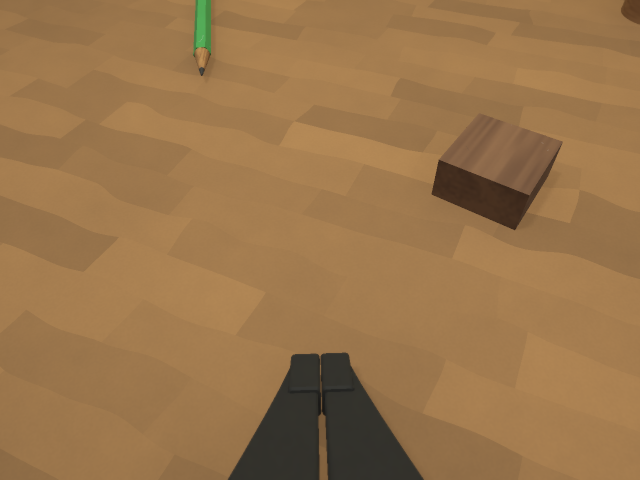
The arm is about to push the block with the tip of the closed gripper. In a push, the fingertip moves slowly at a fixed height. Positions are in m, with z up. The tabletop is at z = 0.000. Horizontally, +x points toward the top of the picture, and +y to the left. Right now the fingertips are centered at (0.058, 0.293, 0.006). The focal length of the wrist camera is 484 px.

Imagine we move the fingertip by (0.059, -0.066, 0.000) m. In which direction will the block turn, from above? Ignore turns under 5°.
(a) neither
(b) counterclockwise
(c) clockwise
b
